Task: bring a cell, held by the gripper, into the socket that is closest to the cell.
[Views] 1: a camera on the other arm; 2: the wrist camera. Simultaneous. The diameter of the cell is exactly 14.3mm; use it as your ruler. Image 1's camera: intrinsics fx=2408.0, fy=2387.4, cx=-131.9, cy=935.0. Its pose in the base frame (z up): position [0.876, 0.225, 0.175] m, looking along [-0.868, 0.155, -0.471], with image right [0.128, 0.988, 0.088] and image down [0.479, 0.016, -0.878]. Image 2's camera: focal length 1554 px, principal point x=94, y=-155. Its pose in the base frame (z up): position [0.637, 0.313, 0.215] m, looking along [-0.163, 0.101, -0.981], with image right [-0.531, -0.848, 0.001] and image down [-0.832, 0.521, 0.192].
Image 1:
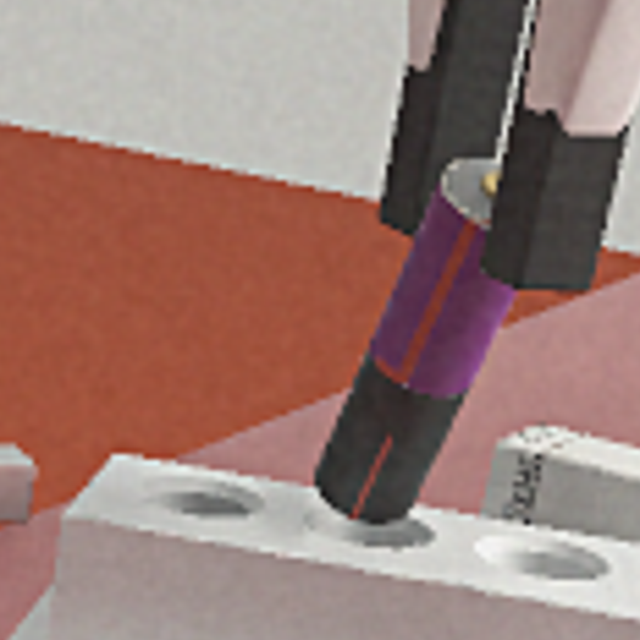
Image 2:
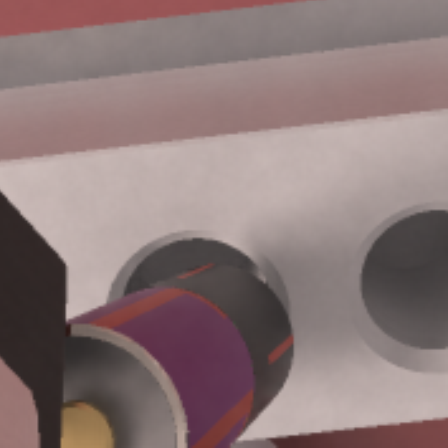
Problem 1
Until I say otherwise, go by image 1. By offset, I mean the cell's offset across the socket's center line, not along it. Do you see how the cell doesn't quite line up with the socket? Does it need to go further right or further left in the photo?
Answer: It needs to go further right.
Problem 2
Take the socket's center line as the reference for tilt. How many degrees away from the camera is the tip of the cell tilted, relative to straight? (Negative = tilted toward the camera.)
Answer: 24°
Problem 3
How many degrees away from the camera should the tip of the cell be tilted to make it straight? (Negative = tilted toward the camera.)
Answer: -24°
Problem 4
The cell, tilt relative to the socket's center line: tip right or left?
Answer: Left
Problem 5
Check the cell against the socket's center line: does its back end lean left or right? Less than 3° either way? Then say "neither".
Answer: Right
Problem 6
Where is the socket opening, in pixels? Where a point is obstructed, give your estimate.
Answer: x=368, y=526
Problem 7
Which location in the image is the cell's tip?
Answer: x=363, y=489
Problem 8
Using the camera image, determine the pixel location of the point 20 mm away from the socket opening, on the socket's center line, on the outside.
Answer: x=396, y=384
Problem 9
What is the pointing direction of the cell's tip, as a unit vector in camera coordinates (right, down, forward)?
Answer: [-0.17, 0.58, 0.80]
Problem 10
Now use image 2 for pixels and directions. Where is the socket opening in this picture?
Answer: x=197, y=316
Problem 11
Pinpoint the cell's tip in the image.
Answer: x=219, y=341
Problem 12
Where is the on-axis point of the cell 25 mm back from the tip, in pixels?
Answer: x=162, y=381
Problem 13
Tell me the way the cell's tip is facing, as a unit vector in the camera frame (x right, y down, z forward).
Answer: [0.26, 0.18, 0.95]
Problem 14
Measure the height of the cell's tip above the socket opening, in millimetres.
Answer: 4.9 mm
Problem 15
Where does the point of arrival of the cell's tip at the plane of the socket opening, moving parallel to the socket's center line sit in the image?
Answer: x=215, y=316
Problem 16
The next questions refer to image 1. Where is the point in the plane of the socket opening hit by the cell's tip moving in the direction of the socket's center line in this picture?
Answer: x=356, y=523
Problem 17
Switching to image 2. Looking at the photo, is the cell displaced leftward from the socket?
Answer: No
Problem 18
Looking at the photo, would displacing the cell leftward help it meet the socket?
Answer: Yes
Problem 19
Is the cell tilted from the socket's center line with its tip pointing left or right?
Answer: Right
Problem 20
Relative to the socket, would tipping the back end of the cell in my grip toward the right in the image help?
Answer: Yes
